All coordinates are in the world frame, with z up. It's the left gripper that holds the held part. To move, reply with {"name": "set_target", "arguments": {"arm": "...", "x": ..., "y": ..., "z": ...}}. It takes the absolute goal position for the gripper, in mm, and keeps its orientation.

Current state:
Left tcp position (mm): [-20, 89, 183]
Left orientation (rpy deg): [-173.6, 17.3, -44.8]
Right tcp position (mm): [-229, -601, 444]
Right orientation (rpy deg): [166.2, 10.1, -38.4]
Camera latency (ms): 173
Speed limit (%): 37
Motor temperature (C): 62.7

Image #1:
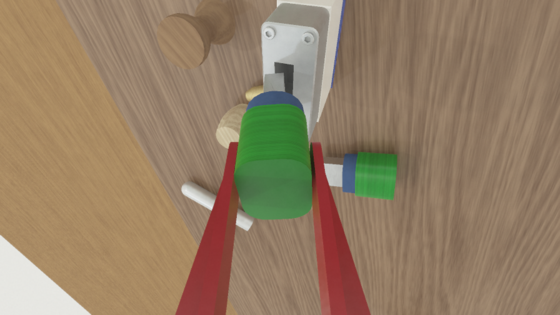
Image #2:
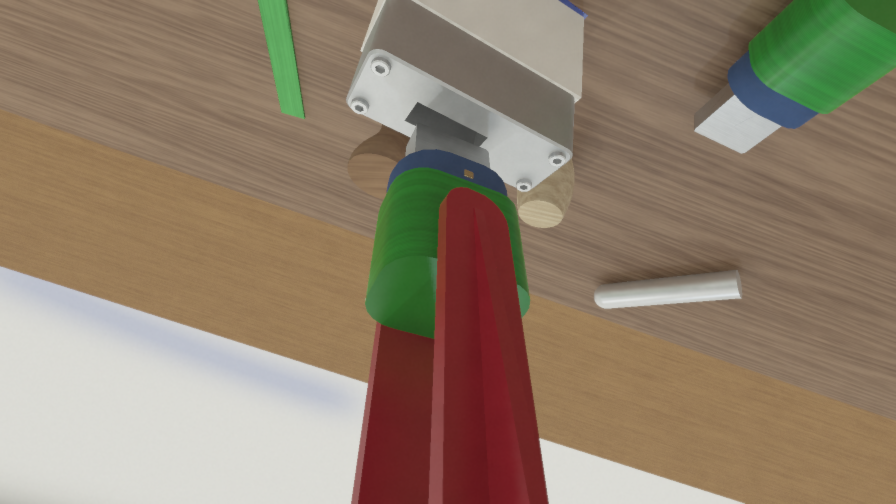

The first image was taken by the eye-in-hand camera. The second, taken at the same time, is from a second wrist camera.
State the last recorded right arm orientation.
[166.2, 10.1, -38.4]

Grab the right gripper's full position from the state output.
[-229, -601, 444]
